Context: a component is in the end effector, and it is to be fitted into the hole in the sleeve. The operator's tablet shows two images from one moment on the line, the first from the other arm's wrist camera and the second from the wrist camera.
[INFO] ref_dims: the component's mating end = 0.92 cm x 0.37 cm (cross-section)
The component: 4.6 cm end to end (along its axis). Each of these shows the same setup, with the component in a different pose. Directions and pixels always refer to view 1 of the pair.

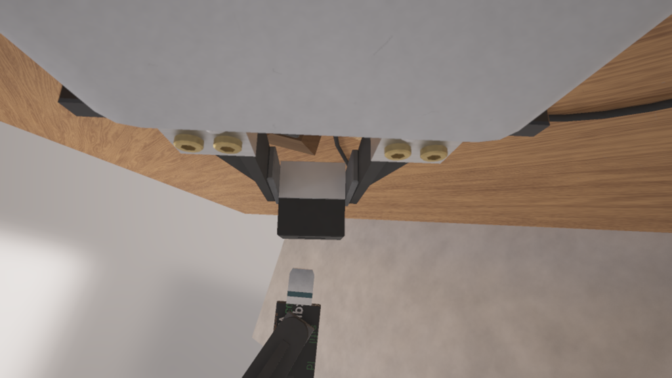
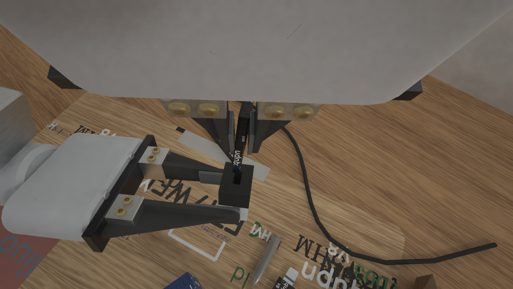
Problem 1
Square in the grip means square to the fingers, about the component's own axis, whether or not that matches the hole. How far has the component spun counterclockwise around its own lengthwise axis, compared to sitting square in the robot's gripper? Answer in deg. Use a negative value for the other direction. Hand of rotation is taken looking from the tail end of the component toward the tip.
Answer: -9
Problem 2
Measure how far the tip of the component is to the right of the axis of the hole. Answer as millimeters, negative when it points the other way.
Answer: -2.9
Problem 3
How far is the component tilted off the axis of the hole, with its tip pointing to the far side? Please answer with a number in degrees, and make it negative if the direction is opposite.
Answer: -4
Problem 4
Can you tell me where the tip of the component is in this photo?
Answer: x=302, y=268
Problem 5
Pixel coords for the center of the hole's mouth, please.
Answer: x=311, y=238
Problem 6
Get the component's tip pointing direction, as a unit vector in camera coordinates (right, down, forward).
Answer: [0.09, -0.98, 0.15]

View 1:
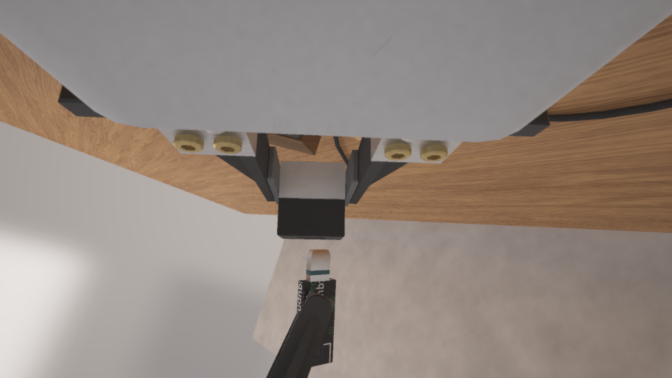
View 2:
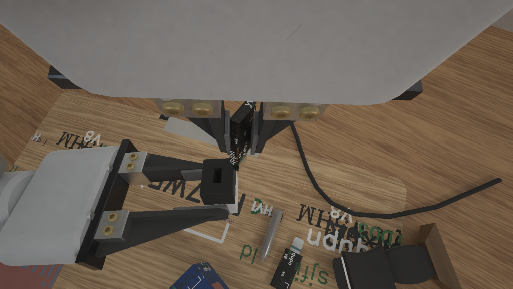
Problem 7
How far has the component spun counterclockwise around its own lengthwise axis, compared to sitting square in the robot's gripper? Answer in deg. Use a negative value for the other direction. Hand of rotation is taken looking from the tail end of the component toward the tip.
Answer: -30
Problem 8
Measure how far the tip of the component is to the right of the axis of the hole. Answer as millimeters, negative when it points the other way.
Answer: 3.2
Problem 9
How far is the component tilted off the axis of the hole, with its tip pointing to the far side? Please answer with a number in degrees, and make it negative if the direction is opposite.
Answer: -8
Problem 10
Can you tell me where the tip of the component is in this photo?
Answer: x=319, y=249
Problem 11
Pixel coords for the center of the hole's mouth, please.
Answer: x=311, y=238
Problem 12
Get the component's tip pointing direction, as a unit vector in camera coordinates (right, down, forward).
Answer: [0.04, -1.00, 0.08]

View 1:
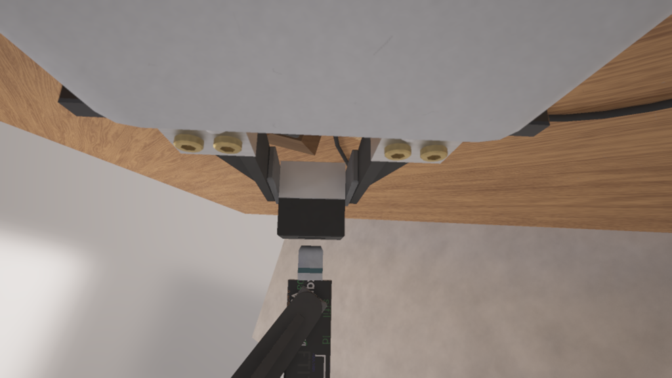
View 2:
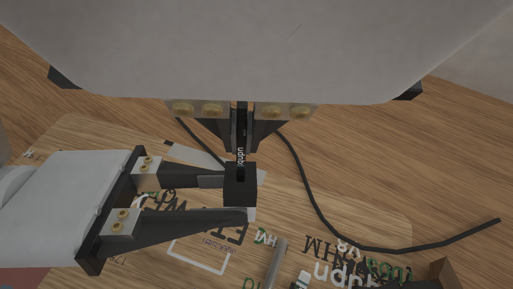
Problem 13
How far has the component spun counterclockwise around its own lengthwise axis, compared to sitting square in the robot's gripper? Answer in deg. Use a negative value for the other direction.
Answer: 0
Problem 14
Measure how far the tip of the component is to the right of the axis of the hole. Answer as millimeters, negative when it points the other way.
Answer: 0.0
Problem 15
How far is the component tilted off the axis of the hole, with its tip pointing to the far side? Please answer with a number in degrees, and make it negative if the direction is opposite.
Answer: 0
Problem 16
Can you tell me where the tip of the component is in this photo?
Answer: x=311, y=245
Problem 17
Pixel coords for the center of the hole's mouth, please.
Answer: x=311, y=238
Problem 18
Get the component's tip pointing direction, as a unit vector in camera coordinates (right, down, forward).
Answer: [0.02, -0.98, 0.21]
